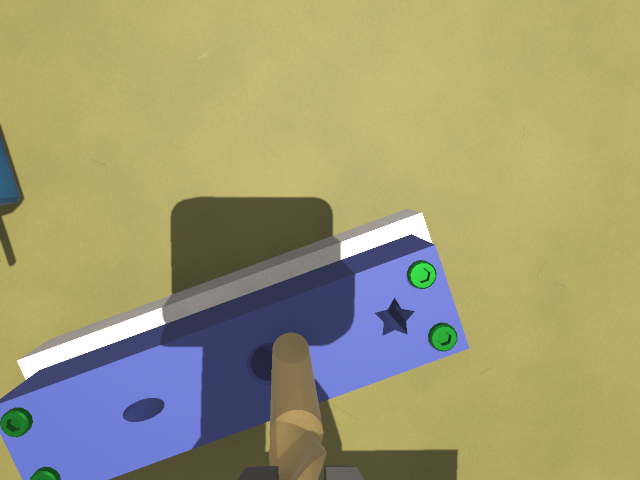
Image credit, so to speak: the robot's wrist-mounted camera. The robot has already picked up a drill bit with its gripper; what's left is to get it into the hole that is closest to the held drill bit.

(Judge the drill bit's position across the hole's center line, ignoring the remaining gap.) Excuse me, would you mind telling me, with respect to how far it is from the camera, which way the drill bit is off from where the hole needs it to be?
Too near the camera
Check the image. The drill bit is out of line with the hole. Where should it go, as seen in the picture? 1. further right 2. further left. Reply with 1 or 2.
2
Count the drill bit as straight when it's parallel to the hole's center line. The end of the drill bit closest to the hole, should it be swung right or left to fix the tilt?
It should be swung right.
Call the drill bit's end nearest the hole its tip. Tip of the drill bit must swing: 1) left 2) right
2
